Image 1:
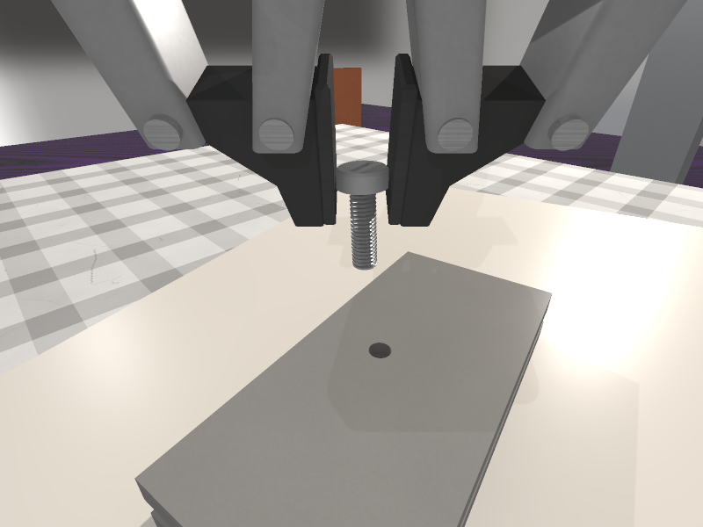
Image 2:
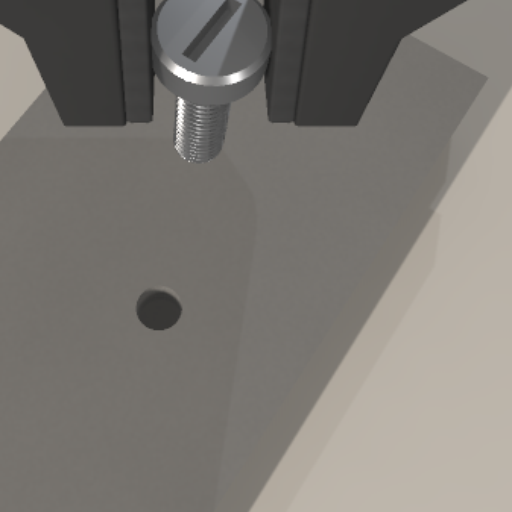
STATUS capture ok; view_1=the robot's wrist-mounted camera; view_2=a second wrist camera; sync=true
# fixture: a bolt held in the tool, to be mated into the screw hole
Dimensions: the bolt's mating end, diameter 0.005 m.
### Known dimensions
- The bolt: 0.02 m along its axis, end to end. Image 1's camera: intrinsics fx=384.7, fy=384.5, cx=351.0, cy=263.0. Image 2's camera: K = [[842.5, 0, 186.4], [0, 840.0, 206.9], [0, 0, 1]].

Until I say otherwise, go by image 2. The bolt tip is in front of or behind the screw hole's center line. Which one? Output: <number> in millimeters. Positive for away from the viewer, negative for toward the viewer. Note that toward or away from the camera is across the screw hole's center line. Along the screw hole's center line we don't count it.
8.5
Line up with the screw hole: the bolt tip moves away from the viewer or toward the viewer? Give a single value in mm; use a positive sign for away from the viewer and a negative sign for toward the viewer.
-8.5
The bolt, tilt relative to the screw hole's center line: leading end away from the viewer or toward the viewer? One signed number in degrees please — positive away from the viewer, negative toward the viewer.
0.2
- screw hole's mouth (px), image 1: [379, 350]
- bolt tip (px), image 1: [364, 264]
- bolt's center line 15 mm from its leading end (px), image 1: [362, 192]
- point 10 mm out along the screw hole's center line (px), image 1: [381, 319]
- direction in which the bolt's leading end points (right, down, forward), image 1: [0.04, 0.87, 0.49]
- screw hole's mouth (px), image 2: [159, 307]
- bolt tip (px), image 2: [198, 141]
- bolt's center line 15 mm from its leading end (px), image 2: [208, 60]
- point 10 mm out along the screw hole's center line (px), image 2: [156, 285]
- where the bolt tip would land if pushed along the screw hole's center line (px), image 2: [195, 243]
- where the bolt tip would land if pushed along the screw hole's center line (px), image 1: [362, 375]
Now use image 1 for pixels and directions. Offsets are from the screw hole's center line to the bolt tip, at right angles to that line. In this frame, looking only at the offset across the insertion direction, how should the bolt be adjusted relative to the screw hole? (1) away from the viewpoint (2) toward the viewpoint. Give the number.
1
